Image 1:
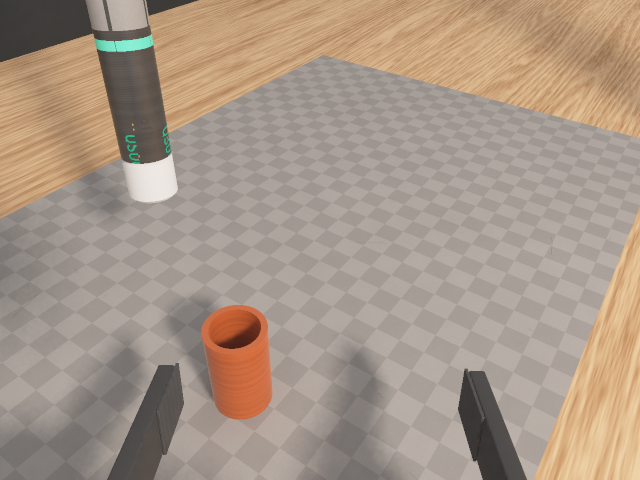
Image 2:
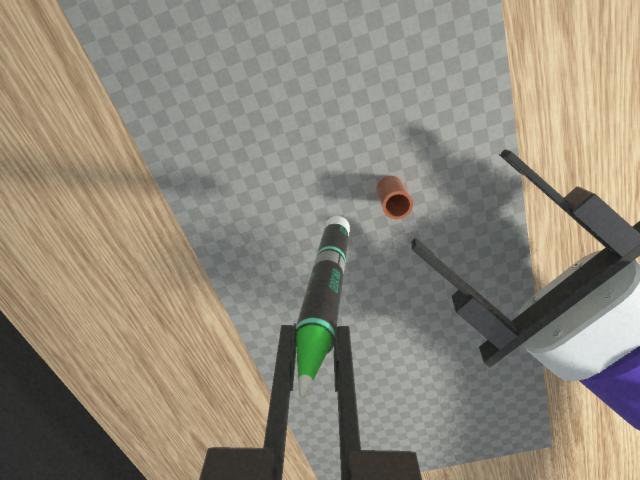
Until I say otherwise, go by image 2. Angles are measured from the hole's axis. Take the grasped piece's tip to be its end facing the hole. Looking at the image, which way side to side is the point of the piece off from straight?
Right
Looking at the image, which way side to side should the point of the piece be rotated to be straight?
Left
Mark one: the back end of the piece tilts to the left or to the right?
left
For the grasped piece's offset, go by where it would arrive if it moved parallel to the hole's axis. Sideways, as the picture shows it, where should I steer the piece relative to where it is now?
Further right
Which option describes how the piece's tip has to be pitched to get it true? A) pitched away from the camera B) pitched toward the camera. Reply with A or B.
B
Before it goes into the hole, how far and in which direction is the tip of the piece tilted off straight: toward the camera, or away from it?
5° away from the camera
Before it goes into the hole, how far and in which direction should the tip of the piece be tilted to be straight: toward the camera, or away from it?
5° toward the camera
